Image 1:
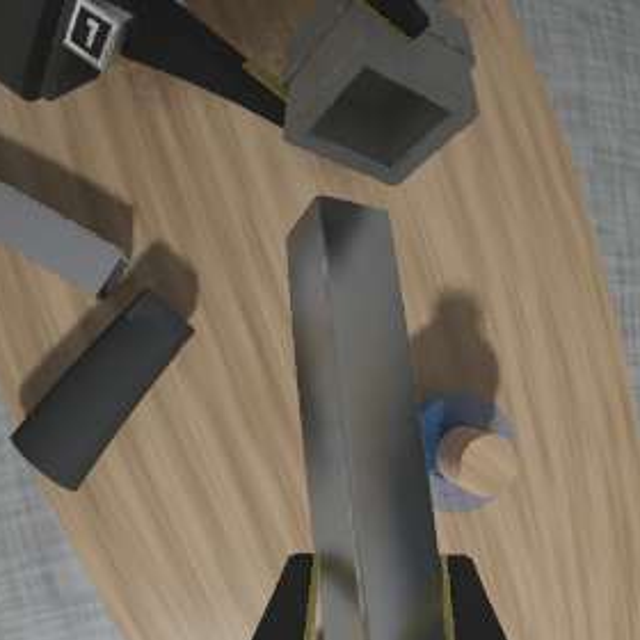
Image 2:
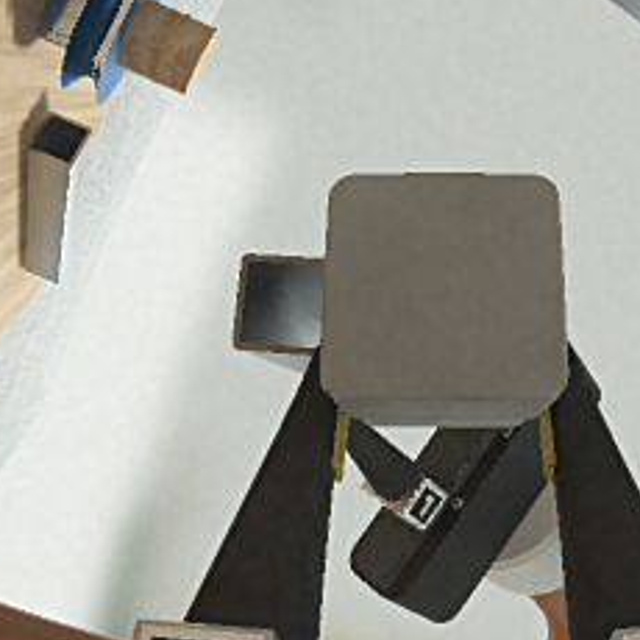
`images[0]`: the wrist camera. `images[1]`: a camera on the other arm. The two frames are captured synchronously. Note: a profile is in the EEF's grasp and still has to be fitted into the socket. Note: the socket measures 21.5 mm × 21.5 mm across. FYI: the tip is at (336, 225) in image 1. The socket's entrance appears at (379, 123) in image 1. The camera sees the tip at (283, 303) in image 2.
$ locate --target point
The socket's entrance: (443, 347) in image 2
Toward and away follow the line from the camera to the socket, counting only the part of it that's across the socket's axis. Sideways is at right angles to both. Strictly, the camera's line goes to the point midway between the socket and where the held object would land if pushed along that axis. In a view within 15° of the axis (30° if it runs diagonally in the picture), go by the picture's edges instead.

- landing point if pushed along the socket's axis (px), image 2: (280, 300)
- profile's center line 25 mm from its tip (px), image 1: (345, 308)
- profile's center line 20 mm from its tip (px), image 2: (301, 318)
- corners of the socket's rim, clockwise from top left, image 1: (364, 68), (452, 115), (390, 170), (308, 134)
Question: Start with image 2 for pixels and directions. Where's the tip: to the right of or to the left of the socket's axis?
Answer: left
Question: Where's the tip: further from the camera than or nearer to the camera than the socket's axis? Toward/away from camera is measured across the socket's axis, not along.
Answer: further
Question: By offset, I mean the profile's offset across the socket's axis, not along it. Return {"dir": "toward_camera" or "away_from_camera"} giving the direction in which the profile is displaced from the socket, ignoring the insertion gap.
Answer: {"dir": "away_from_camera"}
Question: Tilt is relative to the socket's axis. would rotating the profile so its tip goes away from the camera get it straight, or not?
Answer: yes
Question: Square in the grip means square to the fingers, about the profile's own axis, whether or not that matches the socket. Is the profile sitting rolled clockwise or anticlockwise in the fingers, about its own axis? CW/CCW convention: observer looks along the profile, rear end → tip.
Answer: clockwise
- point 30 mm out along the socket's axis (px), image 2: (443, 377)
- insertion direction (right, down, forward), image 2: [0.00, -0.22, -0.97]
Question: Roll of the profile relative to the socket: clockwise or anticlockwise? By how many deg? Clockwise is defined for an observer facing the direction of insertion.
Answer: 4° anticlockwise
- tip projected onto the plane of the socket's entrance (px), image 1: (336, 218)
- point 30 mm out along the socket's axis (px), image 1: (381, 222)
